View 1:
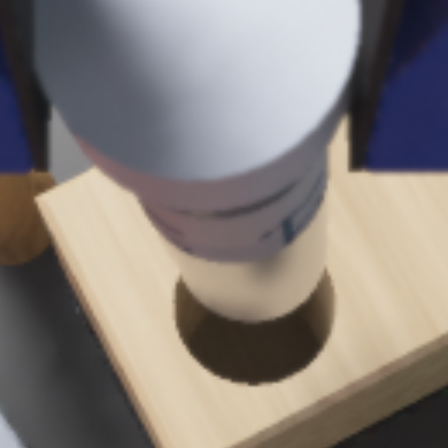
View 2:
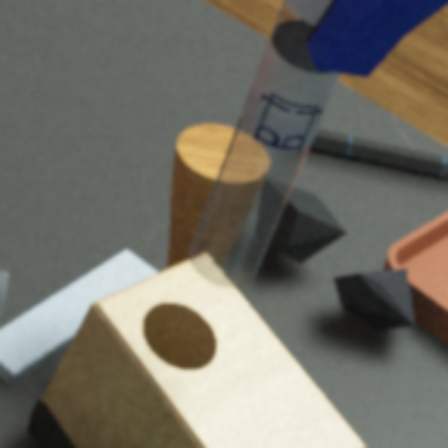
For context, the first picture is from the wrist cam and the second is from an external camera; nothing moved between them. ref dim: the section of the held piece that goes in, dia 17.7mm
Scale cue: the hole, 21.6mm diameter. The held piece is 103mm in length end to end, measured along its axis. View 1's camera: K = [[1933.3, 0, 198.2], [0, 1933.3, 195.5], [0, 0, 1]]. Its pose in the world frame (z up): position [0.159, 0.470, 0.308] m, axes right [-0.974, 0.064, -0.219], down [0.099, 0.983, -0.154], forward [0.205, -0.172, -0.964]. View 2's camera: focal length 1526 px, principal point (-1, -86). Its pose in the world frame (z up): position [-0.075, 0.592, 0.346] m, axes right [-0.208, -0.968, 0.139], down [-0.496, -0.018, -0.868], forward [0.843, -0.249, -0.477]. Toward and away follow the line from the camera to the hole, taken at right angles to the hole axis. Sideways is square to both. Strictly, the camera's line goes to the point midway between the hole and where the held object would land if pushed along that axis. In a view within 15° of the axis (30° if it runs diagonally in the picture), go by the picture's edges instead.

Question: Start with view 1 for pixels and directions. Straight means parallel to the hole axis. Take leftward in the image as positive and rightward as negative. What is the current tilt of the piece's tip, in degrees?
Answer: -2°
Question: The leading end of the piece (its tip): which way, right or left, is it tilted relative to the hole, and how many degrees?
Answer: Right, 2°
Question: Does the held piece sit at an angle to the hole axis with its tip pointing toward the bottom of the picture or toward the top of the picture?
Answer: up
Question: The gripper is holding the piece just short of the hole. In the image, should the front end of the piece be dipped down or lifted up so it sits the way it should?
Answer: down
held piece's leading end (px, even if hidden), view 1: (251, 247)
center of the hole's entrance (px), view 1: (254, 304)
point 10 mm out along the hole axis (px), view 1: (254, 288)
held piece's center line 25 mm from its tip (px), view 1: (243, 212)
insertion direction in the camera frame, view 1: [0.03, 0.26, 0.97]
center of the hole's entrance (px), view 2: (179, 335)
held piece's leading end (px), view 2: (221, 262)
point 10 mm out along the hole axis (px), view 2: (192, 314)
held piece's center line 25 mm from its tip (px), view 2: (247, 197)
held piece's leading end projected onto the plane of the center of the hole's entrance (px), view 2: (180, 334)
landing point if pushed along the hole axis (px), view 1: (251, 303)
